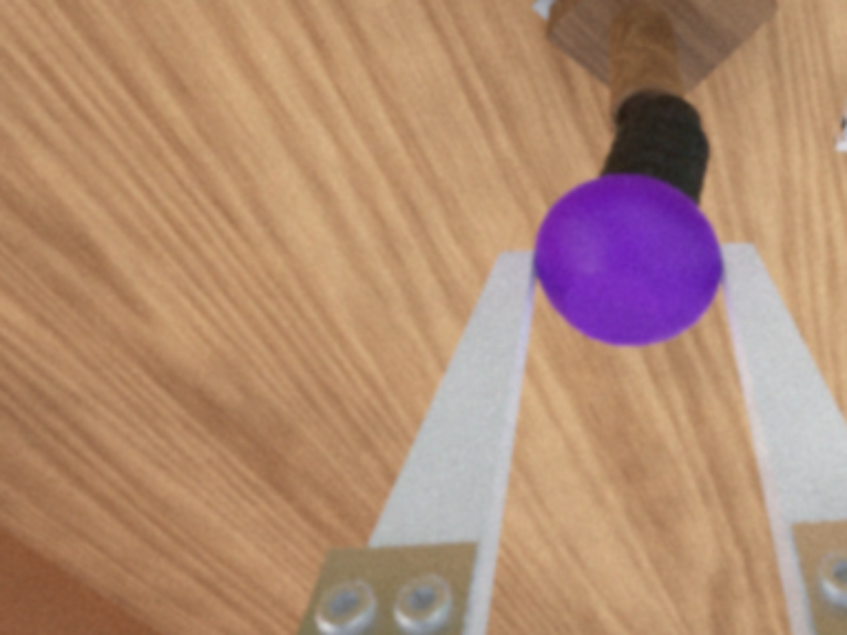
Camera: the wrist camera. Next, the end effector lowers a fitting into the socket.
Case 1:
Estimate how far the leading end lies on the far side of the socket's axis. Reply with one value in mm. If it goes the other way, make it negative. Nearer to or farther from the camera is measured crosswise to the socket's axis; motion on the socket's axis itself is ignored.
-2.7
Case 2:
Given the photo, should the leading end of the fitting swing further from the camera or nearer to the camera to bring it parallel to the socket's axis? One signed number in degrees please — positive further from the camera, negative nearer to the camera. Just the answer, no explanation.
-1
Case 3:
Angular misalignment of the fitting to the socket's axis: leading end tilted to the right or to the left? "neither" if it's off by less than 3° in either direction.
Right
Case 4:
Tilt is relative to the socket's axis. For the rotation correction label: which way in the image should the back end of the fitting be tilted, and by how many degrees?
Right, 12°
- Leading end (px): (669, 122)
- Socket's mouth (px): (648, 120)
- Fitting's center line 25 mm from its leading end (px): (652, 180)
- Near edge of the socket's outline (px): (645, 92)
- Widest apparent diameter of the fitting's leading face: 63 px
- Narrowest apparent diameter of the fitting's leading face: 53 px
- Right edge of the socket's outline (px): (680, 117)
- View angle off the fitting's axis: 32°
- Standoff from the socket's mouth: 6.3 mm
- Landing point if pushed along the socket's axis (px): (668, 109)
